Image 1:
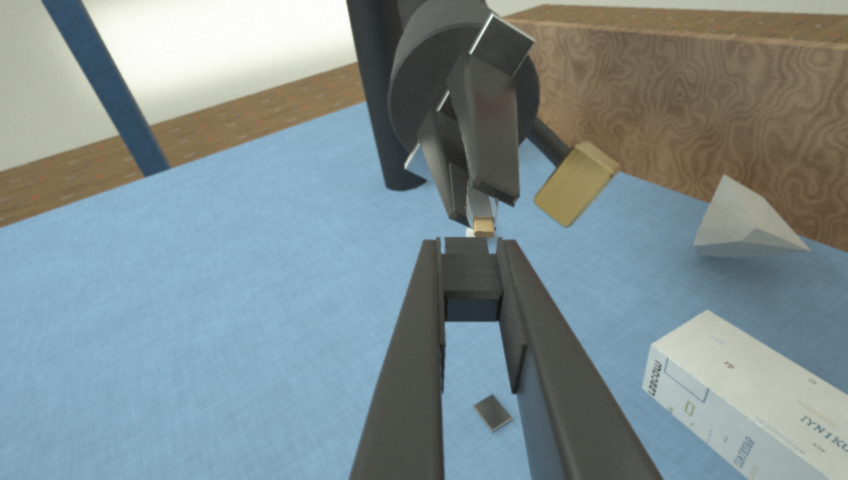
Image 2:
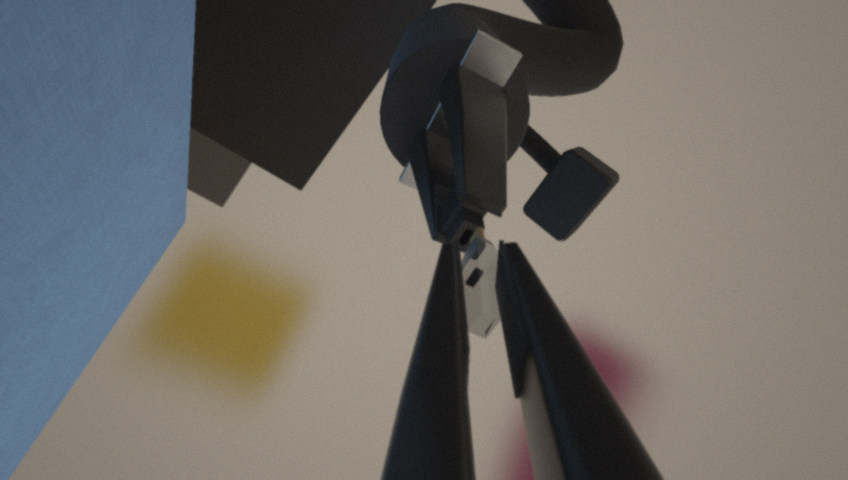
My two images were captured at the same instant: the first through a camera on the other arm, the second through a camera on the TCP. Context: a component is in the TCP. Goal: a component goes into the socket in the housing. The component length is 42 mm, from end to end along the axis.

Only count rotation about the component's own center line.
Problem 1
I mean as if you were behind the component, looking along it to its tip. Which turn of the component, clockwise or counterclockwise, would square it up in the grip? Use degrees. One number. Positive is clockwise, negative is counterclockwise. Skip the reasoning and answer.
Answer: -29
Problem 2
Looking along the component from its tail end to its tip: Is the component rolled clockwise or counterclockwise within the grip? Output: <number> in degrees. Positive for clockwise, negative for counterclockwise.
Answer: +29
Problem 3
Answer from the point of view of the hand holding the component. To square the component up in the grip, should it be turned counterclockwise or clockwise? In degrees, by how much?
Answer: Counterclockwise, 29°
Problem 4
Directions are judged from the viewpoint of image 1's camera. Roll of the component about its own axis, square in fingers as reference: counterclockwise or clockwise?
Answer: Counterclockwise
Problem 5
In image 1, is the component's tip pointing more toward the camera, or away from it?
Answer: Toward
